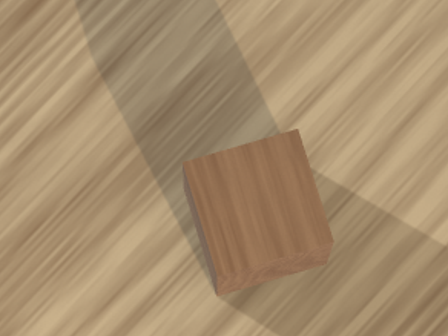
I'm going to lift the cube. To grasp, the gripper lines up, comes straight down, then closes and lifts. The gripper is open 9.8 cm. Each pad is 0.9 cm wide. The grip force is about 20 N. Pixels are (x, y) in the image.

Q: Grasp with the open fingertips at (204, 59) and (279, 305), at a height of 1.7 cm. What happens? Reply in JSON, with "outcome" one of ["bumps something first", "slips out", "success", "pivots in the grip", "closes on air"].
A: {"outcome": "success"}
